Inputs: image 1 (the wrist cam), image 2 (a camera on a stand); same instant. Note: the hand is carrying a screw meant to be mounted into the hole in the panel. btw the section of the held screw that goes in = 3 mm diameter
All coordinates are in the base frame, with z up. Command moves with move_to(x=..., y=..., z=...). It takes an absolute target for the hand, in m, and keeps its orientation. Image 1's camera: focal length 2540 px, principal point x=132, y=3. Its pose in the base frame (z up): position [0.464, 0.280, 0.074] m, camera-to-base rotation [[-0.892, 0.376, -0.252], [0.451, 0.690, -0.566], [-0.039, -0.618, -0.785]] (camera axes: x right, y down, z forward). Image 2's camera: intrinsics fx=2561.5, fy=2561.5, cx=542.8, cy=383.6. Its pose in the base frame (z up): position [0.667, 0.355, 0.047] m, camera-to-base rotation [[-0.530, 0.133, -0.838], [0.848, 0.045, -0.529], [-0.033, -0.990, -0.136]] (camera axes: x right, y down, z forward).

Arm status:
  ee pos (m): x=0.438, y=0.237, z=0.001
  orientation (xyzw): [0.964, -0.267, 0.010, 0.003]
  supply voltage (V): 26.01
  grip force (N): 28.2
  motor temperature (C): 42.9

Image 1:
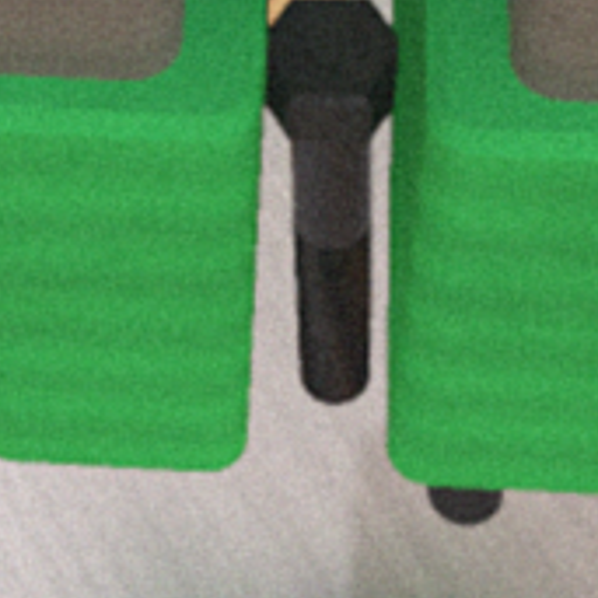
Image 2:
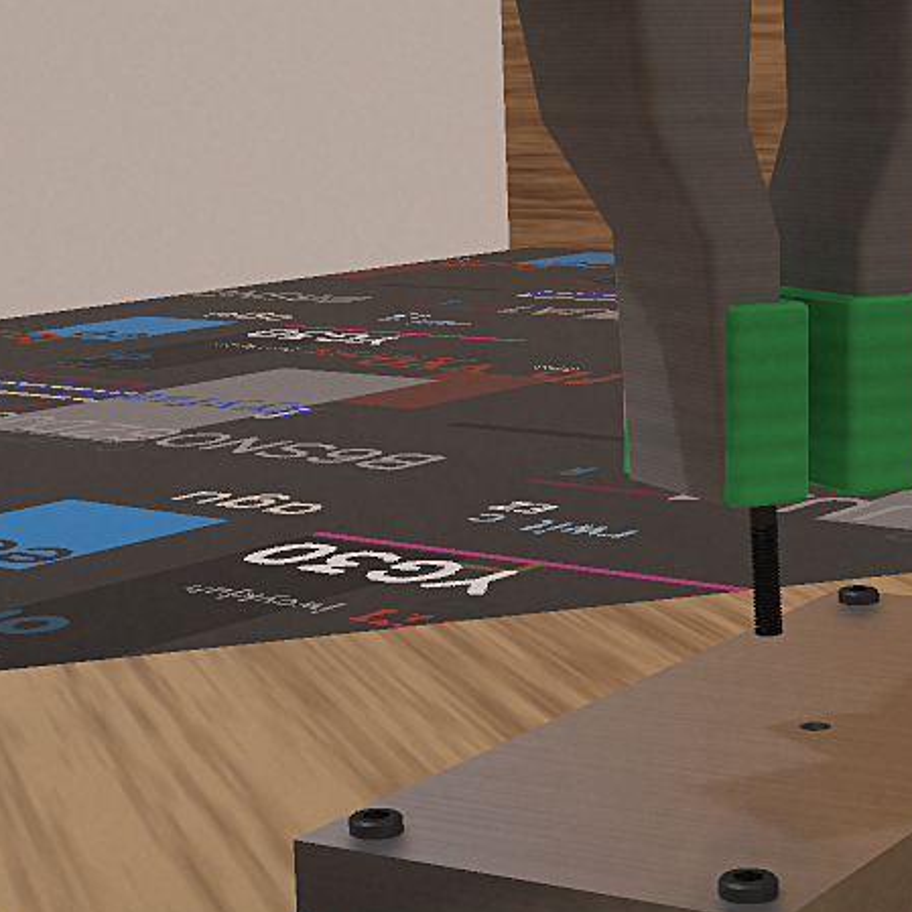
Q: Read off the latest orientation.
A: [0.964, -0.267, 0.010, 0.003]
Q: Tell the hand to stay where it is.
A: move_to(x=0.438, y=0.237, z=0.001)
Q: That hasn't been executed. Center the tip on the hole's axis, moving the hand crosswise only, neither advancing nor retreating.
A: move_to(x=0.433, y=0.239, z=0.001)
